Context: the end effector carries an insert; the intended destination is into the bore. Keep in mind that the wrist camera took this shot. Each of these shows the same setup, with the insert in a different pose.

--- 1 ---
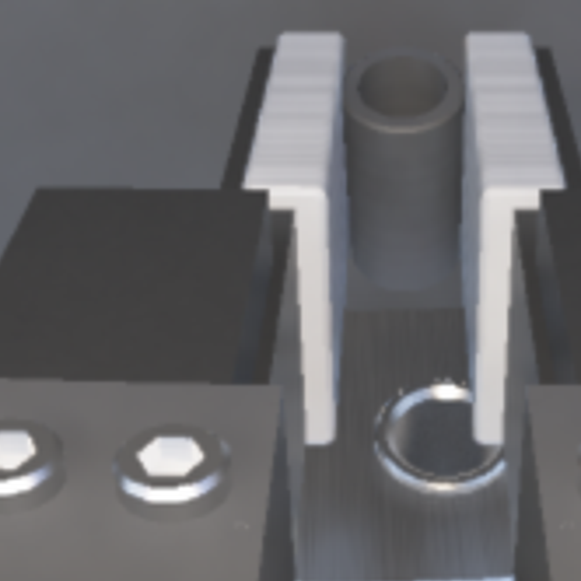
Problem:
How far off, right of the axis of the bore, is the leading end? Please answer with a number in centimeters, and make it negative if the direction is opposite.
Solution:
-0.50
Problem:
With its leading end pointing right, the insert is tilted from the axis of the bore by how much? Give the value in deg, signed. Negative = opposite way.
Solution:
1
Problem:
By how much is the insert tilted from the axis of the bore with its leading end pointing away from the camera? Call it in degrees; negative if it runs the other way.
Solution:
8
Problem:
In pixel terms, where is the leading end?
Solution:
[405, 247]
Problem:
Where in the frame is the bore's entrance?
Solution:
[445, 430]
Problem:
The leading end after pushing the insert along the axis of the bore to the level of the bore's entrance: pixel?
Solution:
[403, 395]
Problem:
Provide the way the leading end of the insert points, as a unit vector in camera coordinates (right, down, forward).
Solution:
[0.01, 0.69, 0.72]
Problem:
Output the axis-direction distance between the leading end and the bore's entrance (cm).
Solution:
2.36 cm

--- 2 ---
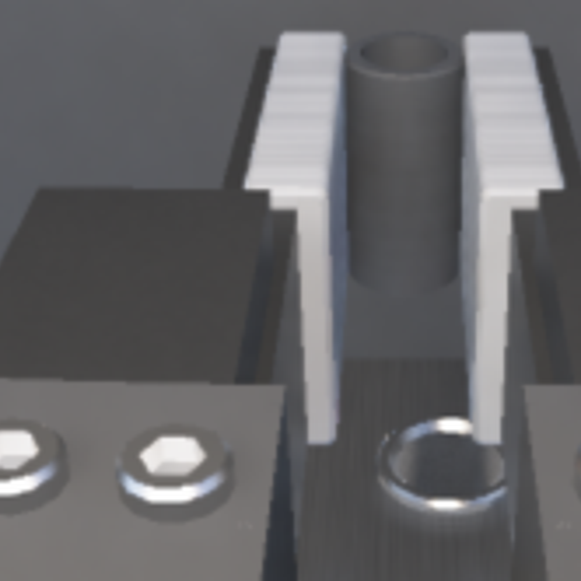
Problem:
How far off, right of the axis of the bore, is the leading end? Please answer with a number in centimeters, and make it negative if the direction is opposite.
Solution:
-0.51
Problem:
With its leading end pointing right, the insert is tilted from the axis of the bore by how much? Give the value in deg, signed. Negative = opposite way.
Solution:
0
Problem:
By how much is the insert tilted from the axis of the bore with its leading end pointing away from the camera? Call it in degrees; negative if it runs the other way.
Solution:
0
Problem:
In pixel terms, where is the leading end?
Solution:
[403, 265]
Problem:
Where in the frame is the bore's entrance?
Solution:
[449, 457]
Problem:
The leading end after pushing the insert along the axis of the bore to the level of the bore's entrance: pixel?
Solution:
[403, 455]
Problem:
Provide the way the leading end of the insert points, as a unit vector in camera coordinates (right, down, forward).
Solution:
[-0.01, 0.90, 0.44]
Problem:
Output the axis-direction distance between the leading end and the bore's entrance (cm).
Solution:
2.49 cm

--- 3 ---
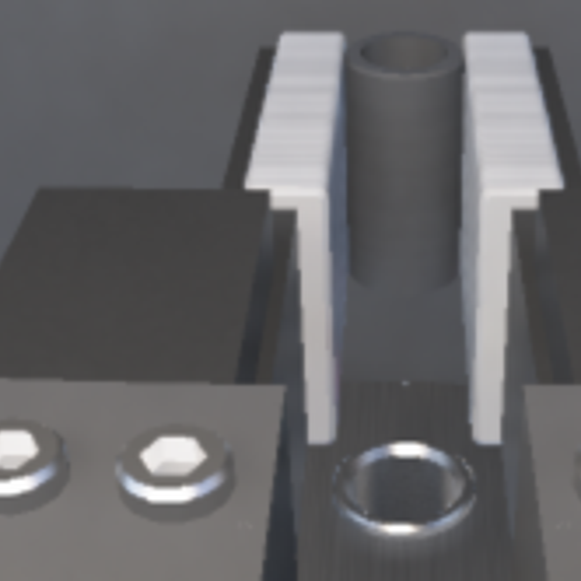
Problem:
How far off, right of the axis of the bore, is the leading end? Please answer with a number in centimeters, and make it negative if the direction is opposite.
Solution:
0.01
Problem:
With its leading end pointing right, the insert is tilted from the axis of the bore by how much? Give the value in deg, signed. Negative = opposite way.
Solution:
0
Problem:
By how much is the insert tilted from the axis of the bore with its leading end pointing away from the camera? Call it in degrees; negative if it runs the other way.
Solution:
0
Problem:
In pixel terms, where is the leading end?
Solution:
[404, 265]
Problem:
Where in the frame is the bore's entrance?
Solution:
[403, 481]
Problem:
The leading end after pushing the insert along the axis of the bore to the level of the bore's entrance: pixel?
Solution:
[404, 481]
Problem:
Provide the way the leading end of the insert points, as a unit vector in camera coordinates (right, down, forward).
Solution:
[0.00, 0.90, 0.44]
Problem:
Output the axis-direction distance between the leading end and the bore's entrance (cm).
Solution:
2.86 cm

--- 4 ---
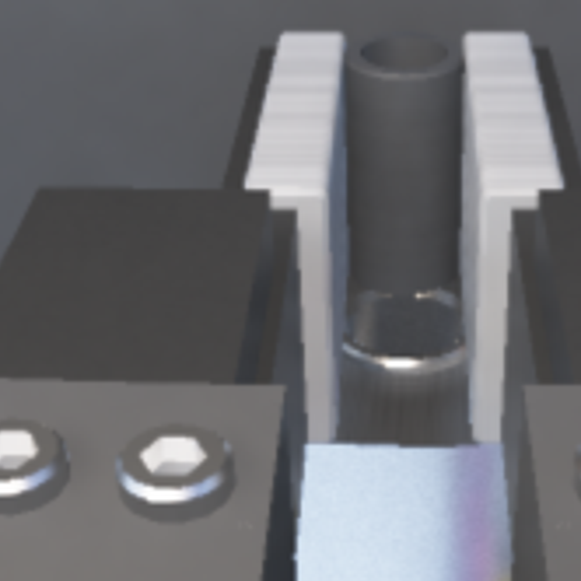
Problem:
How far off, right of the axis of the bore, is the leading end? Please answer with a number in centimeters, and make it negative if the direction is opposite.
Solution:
-0.01
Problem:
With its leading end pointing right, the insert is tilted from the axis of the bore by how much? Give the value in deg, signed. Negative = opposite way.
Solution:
0
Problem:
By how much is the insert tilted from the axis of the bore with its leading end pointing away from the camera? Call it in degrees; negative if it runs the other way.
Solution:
0
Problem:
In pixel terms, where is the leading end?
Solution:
[404, 265]
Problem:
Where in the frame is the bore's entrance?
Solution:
[405, 318]
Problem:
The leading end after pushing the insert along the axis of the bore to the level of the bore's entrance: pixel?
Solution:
[404, 318]
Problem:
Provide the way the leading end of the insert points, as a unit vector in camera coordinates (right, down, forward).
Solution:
[0.00, 0.90, 0.44]
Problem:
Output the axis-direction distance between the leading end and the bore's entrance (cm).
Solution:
0.64 cm

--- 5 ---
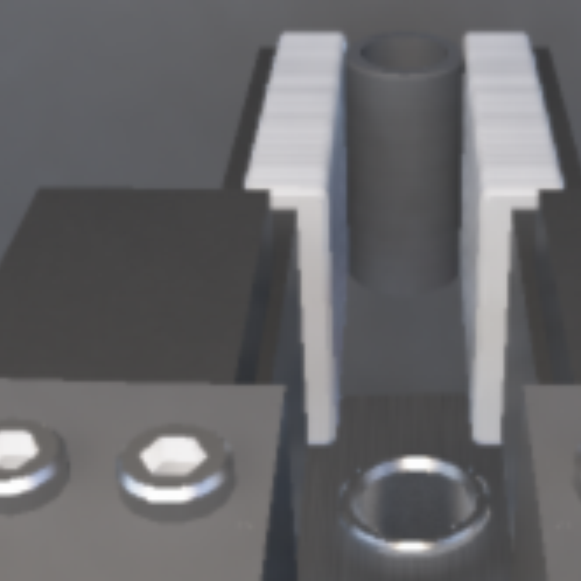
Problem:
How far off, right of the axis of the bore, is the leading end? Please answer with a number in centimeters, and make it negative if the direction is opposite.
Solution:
0.00
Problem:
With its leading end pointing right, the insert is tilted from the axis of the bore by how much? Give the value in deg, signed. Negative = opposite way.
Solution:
-2
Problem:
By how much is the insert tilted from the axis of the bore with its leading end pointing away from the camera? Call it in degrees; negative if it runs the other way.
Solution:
1
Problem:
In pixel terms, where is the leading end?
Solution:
[404, 265]
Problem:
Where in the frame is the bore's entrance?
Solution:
[413, 497]
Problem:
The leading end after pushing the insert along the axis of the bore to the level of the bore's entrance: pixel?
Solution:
[412, 460]
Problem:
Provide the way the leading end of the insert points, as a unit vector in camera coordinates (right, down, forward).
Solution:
[0.00, 0.90, 0.44]
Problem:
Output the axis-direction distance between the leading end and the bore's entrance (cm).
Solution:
2.51 cm

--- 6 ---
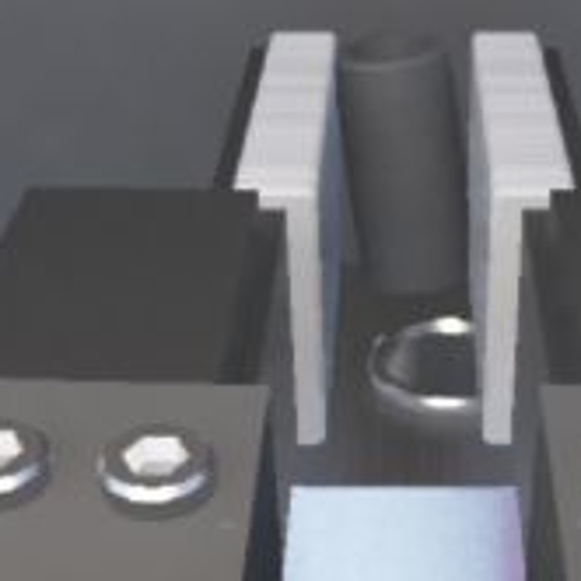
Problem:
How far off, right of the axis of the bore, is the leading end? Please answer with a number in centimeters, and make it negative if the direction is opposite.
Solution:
-0.32
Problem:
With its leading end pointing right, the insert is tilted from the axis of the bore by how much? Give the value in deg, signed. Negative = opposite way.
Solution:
7
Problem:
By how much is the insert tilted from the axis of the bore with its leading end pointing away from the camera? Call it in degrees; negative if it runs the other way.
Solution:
-5
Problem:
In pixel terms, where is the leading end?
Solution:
[417, 266]
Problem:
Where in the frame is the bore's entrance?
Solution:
[447, 355]
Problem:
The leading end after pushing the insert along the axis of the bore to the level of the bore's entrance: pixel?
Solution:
[417, 352]
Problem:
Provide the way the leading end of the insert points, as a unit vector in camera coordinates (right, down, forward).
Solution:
[0.12, 0.93, 0.36]
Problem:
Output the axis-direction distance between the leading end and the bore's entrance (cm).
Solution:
1.05 cm
